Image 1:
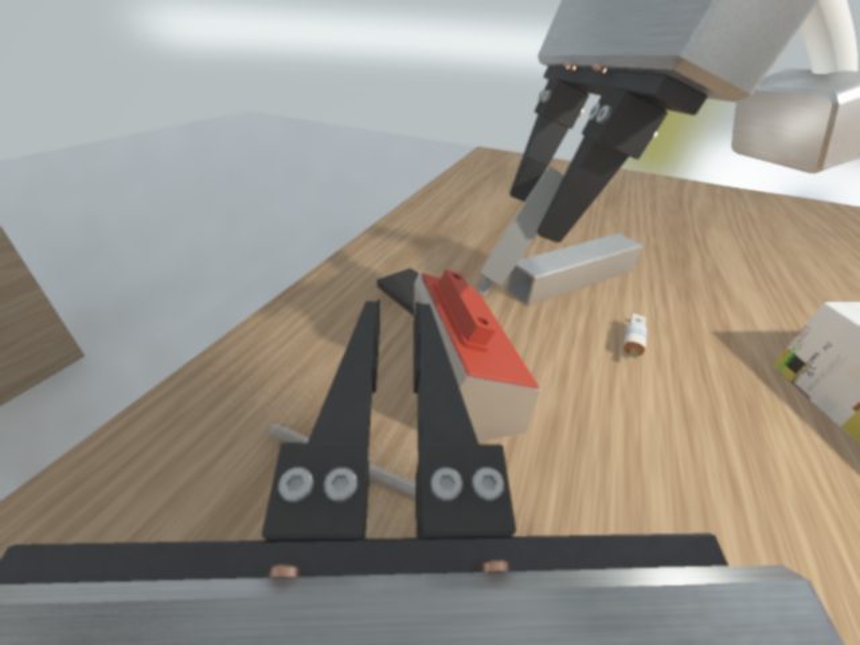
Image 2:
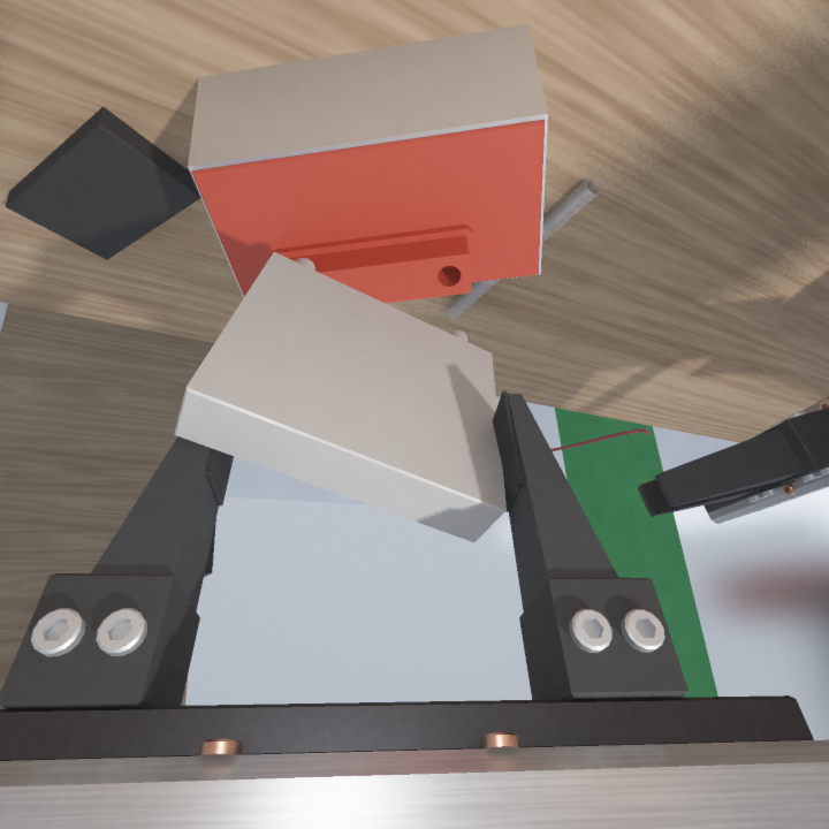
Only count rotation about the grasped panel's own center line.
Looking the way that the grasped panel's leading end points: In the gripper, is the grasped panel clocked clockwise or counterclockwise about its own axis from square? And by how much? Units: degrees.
21° clockwise
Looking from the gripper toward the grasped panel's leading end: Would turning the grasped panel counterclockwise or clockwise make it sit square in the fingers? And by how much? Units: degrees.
21° counterclockwise
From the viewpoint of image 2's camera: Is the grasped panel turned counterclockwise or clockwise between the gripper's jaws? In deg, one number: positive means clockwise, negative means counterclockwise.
+21
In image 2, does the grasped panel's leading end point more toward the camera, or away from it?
away
